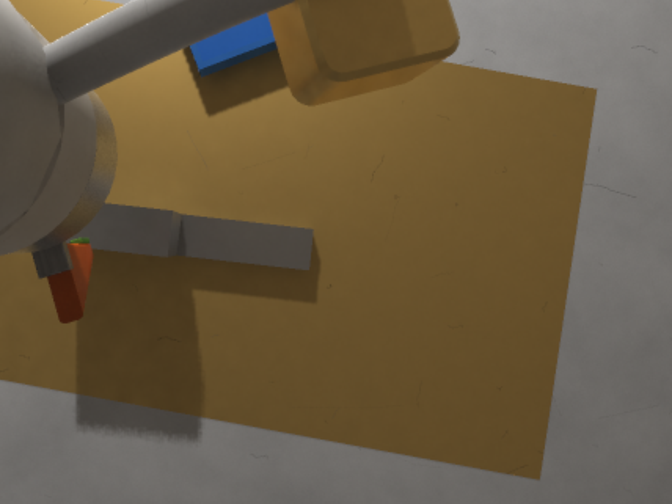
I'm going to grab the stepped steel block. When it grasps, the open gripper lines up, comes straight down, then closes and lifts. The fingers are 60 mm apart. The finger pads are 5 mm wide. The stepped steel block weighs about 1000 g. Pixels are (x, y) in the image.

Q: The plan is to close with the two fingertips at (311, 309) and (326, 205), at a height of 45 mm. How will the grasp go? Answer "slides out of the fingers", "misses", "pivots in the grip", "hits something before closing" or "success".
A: misses
